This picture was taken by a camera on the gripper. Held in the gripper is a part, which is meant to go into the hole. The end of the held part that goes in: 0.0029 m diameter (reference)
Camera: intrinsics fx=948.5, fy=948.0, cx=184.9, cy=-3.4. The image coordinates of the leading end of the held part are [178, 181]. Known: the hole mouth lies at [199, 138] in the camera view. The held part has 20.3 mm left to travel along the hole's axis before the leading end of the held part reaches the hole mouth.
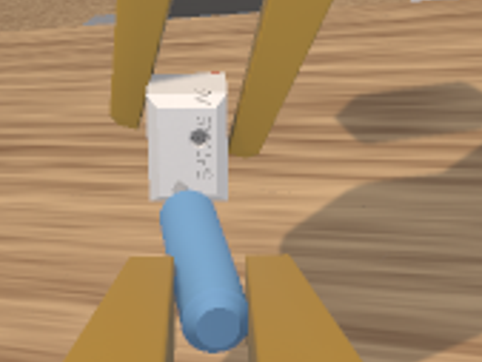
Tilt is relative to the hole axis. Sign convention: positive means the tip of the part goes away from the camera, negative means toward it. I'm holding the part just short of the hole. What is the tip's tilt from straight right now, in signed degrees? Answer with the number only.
3.3
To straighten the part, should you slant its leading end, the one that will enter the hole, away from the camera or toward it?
toward
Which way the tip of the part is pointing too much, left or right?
It points too much to the left.
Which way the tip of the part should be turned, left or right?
It should be turned to the right.
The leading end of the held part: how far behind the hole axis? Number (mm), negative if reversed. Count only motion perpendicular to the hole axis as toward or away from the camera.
0.7
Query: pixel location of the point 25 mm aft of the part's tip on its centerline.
[193, 236]
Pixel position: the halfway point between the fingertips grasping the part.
[210, 282]
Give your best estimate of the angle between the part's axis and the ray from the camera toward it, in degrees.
23.1
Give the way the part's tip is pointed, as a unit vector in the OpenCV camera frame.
[-0.11, -0.20, 0.97]
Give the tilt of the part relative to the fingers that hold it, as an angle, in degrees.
8.0
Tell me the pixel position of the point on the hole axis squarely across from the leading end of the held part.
[199, 178]
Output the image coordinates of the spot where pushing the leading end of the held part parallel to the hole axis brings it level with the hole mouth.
[180, 140]
